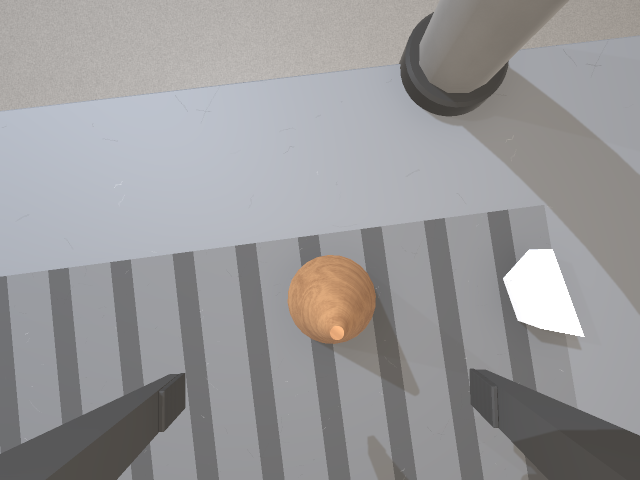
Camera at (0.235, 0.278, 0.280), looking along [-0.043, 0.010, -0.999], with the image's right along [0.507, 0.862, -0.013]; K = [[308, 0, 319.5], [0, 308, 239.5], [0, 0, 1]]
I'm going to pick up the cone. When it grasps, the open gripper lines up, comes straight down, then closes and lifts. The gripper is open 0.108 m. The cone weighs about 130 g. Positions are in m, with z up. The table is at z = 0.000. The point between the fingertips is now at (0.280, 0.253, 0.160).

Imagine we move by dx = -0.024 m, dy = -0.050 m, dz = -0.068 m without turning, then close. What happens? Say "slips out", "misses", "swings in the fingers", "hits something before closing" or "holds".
hits something before closing

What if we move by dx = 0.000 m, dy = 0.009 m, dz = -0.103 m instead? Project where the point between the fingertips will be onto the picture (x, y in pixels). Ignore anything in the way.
(336, 318)

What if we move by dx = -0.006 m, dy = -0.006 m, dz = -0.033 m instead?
(309, 353)

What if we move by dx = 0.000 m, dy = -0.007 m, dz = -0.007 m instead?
(311, 389)

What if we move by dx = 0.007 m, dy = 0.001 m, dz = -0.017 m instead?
(337, 383)
